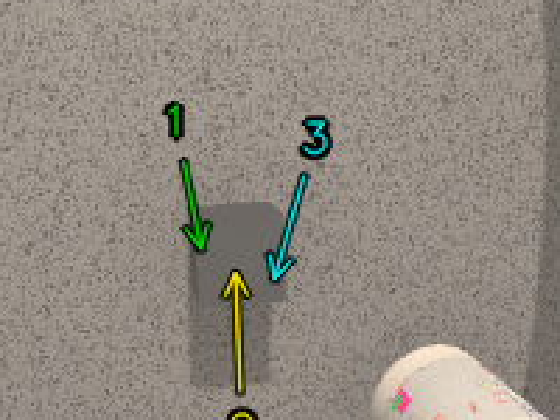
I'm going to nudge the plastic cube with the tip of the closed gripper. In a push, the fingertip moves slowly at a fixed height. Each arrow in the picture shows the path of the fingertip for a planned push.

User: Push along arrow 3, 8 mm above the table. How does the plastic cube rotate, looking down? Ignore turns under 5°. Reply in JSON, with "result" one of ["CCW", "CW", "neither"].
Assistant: {"result": "CW"}

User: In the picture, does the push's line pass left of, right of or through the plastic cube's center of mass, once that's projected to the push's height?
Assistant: Right of it

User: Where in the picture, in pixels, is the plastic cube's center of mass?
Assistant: (235, 252)

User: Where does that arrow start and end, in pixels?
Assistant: From (304, 175) to (274, 279)
